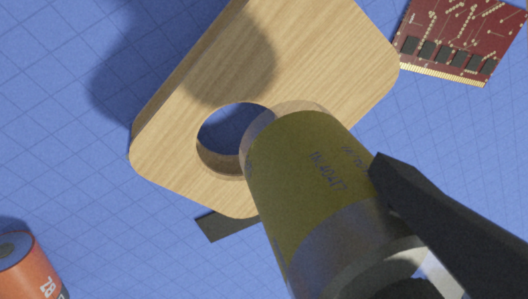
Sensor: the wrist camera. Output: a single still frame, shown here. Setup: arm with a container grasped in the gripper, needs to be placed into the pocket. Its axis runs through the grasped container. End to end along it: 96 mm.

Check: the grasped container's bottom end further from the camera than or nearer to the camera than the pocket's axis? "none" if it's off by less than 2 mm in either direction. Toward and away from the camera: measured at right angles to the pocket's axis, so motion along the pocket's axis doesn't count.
Nearer
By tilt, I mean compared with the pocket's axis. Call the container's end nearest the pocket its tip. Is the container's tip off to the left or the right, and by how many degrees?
The left, 3°
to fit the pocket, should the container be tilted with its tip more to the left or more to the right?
right
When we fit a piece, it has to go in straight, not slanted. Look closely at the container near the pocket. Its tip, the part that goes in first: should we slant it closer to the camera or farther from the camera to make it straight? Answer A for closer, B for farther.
A
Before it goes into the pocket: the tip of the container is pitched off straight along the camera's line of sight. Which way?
Away from the lens
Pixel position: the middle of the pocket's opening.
(241, 143)
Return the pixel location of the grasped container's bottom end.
(289, 146)
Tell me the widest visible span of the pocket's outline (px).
90 px
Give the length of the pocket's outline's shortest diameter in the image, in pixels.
72 px
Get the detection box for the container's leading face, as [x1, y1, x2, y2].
[242, 102, 333, 186]
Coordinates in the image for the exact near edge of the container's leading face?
(275, 106)
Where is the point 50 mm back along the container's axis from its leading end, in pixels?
(337, 221)
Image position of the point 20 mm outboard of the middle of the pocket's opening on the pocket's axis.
(249, 166)
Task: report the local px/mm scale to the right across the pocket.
1.9
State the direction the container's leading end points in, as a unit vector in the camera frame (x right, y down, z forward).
[-0.29, -0.47, 0.83]
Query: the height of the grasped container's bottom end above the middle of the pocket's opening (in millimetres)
36 mm
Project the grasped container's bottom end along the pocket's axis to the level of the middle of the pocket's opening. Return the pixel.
(270, 107)
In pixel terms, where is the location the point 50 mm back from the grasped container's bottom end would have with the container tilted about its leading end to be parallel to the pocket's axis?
(331, 231)
